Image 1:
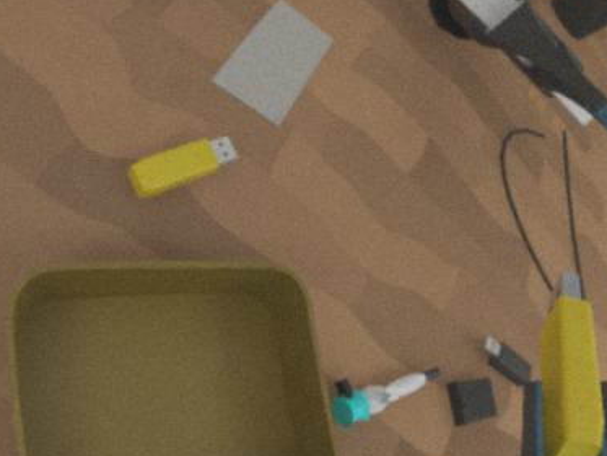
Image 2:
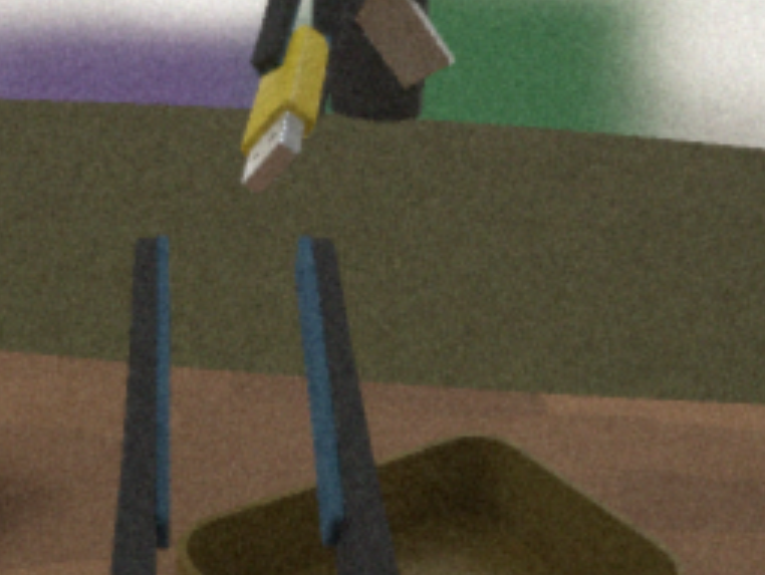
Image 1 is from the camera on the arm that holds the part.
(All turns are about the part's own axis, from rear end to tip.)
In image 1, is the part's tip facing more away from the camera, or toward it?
away

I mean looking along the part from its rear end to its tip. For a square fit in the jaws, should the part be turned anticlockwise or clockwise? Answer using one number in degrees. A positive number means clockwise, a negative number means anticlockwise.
-18.0
